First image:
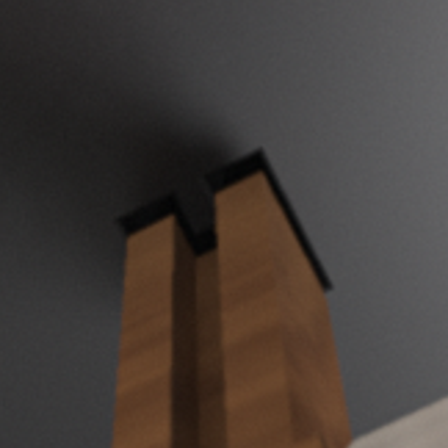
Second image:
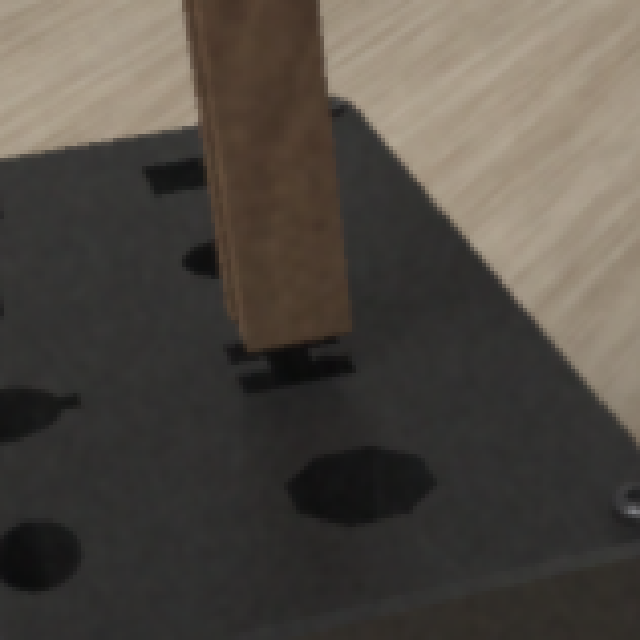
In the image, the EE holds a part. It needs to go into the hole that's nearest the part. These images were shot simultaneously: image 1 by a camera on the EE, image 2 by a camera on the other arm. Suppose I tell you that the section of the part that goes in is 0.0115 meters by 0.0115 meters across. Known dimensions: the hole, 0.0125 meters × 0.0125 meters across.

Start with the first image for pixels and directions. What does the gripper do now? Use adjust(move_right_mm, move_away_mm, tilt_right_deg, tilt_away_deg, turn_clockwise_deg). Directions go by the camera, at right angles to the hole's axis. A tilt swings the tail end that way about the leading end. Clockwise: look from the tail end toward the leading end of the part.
adjust(-0.2, 0.4, 0, 0, 0)
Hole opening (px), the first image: (224, 254)
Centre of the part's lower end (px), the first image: (227, 266)
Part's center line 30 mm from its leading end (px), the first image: (236, 412)
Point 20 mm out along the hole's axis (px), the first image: (229, 343)
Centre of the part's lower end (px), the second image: (288, 324)
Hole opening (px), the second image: (290, 357)
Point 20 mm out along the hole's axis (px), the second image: (268, 186)
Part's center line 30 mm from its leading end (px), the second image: (255, 51)
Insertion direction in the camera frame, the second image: [0.06, 0.80, 0.59]
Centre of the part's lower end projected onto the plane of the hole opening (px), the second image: (293, 358)
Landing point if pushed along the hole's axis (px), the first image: (226, 249)

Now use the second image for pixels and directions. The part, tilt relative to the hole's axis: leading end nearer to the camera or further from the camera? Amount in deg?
0 degrees
